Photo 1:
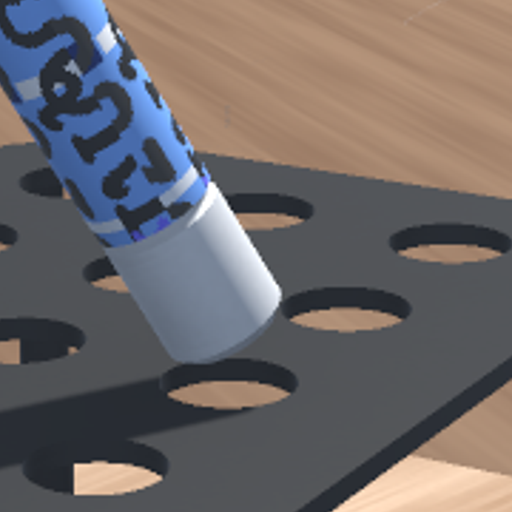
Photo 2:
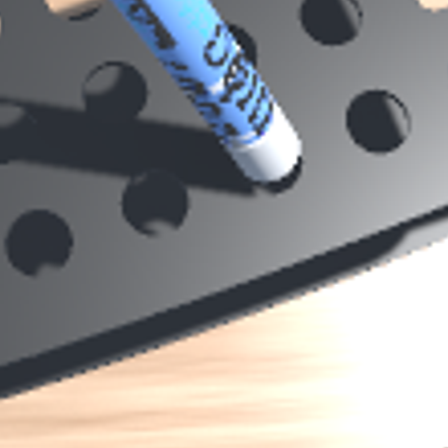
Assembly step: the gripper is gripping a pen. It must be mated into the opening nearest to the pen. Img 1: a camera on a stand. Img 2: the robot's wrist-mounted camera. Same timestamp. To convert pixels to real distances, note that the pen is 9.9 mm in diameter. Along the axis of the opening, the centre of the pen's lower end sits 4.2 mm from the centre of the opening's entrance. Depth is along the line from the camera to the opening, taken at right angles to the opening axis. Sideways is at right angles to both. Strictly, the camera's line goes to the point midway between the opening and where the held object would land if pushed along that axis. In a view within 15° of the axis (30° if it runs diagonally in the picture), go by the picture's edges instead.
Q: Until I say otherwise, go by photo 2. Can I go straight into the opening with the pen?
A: No. Tilt the pen's top 28.4° right and 5.3° towards the camera, pivoting on its lower end. Then slide it straight in.
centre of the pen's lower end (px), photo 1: (230, 332)
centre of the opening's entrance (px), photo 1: (228, 382)
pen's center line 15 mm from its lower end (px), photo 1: (133, 175)
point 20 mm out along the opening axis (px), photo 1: (222, 134)
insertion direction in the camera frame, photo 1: [0.05, 0.98, 0.21]
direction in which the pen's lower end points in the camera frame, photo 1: [0.52, 0.82, 0.22]
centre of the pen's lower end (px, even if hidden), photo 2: (271, 156)
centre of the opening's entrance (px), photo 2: (269, 161)
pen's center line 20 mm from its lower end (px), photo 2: (223, 86)
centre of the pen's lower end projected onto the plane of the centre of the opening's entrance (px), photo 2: (269, 164)
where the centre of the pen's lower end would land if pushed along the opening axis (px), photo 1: (232, 383)
